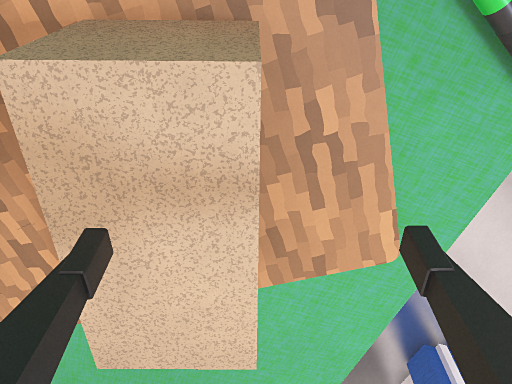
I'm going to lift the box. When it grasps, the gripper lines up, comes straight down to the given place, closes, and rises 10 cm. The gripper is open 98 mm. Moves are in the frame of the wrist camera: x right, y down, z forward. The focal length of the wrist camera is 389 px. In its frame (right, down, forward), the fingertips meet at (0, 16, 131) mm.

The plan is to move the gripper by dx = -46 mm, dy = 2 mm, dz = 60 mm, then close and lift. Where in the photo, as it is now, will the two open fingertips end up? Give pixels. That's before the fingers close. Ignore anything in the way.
(64, 229) and (262, 228)

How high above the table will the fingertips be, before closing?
66 mm

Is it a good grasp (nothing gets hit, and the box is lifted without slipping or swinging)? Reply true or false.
true

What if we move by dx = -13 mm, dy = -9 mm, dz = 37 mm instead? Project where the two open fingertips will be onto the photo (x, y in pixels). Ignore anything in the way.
(112, 208) and (339, 207)

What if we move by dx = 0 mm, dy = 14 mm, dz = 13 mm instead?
(124, 274) and (388, 272)

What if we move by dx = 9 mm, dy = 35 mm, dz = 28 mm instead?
(157, 317) and (397, 315)

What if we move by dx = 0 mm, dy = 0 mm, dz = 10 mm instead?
(121, 237) and (390, 235)

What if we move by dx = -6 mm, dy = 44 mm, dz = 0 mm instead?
(92, 372) and (382, 369)

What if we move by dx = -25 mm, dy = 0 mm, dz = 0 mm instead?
(36, 240) and (326, 238)

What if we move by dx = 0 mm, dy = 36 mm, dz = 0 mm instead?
(110, 348) and (400, 346)
